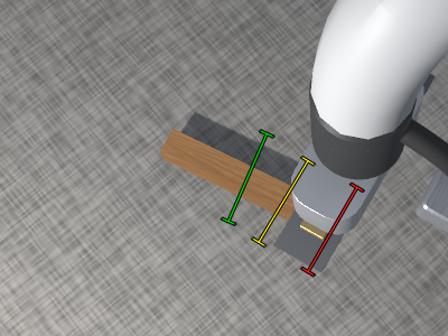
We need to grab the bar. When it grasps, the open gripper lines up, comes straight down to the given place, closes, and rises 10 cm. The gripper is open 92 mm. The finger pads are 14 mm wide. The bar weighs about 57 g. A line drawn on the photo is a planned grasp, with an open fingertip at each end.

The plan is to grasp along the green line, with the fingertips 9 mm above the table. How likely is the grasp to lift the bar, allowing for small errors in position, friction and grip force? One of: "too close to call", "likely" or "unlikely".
likely
